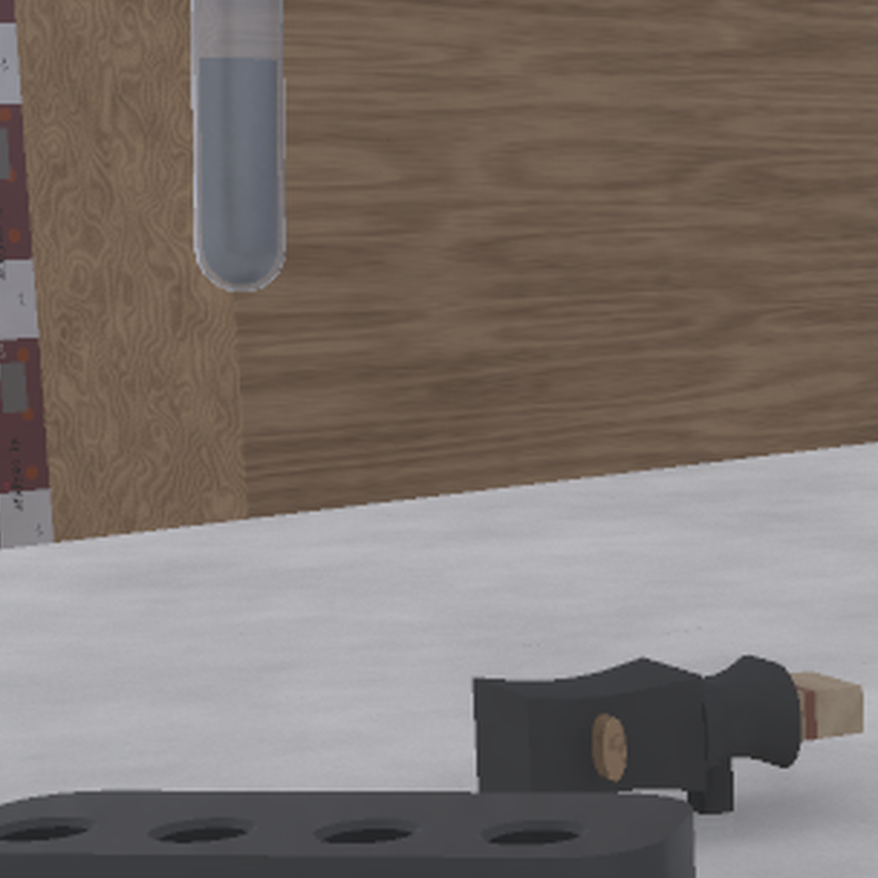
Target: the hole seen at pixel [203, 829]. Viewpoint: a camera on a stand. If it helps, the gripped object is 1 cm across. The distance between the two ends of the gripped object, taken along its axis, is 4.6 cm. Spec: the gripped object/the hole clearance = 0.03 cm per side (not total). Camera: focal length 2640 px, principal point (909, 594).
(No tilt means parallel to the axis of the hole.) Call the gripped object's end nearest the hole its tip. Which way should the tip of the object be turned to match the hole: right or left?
Right
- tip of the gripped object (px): (240, 291)
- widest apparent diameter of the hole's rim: 94 px
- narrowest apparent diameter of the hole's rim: 20 px
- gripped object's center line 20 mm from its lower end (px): (238, 112)
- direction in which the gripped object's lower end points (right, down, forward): [-0.02, 0.99, 0.13]
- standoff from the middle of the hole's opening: 62 mm
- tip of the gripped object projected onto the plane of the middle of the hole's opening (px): (274, 826)
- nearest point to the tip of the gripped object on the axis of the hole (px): (167, 294)
